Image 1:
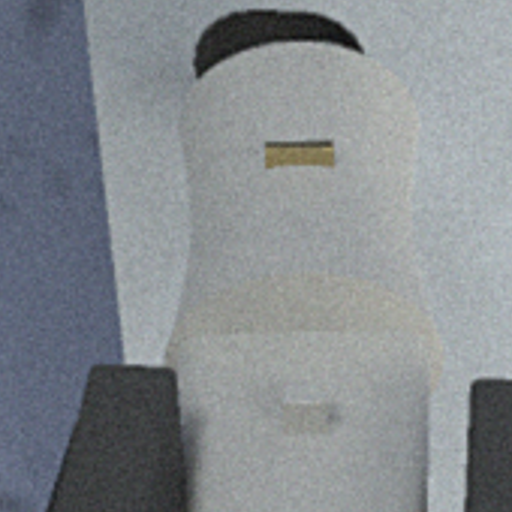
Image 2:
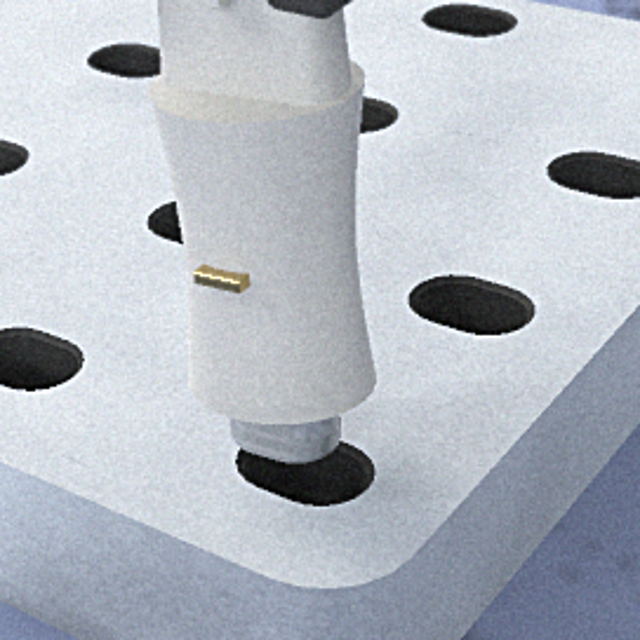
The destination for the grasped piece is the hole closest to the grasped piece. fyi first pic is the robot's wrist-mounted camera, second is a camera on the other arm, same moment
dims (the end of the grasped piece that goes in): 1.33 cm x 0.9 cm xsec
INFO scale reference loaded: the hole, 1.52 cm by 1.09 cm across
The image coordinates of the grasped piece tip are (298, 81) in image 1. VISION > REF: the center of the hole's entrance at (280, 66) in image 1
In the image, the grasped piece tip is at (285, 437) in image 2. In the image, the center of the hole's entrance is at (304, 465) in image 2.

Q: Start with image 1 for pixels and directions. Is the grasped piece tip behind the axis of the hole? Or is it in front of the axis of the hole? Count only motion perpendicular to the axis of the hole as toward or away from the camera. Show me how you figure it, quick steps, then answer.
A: Image 1: tip at (298, 81), hole at (280, 66)
Image 2: tip at (285, 437), hole at (304, 465)
Let g be the gap along the axis, d the offset away from image 1's camera, and s the offset to the right in image 1
s ≈ 1.9 mm
In image 1 it looks 1.0 mm out along the axis: 0.54 g + 0.84 d - 0.01 s = 1.0
In image 2 it looks 3.2 mm out along the axis: 0.79 g + 0.46 d + 0.41 s = 3.2
Solving: g = 3.8 mm, d = -1.2 mm
So: in front
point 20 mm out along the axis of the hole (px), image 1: (259, 187)
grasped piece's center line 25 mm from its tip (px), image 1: (301, 243)
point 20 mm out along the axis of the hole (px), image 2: (307, 316)
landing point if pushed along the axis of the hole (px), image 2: (285, 463)
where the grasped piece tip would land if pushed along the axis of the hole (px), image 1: (301, 59)
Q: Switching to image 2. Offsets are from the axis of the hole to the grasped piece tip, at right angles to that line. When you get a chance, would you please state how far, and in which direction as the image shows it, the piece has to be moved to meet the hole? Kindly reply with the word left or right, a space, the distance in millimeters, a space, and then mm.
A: right 2.2 mm
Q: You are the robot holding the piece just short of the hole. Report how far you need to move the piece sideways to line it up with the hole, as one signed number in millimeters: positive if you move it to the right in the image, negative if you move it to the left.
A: +2.2 mm
